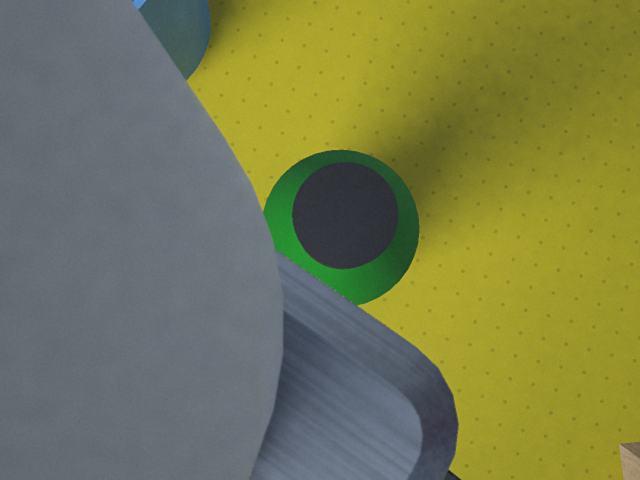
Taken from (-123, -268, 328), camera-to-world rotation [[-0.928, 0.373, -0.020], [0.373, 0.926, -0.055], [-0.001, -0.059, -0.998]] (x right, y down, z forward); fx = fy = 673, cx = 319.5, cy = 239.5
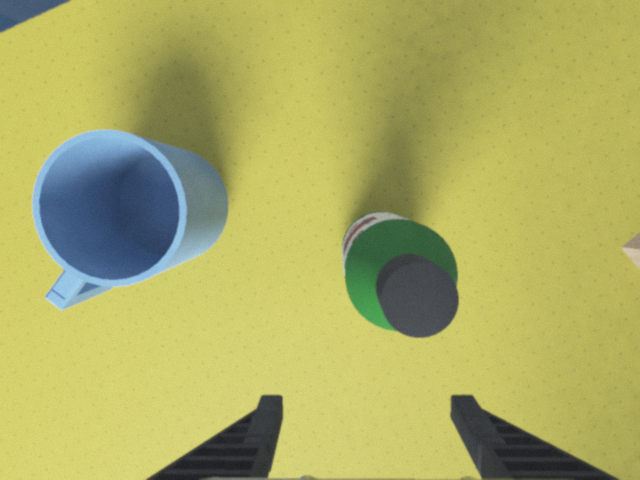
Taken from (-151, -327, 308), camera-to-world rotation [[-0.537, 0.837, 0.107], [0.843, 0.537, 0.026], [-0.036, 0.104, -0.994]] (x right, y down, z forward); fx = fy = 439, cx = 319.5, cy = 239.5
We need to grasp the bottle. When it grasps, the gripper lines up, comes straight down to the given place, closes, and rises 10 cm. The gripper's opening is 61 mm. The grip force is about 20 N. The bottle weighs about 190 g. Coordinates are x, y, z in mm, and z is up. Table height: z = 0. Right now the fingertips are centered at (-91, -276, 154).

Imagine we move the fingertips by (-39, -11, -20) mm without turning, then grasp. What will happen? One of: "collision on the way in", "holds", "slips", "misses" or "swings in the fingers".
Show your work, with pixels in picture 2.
Open fingertips: (317, 290) and (469, 289)
Their height above the table: 134 mm
Way in: clear.
The fingers overlap it by 18 mm from their tips.
Width at the pads: 28 mm
Once gripped, the pads press on it head-on.
Weight: about 190 g
Center of mass: (390, 262), 1 mm horizontally from the middle of where it's gripped
The pads can hold that.
Answer: holds

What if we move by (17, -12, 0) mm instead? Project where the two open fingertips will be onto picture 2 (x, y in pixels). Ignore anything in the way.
(233, 426) and (397, 427)

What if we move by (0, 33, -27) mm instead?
(354, 416) and (497, 416)

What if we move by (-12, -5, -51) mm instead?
(299, 331) and (427, 330)
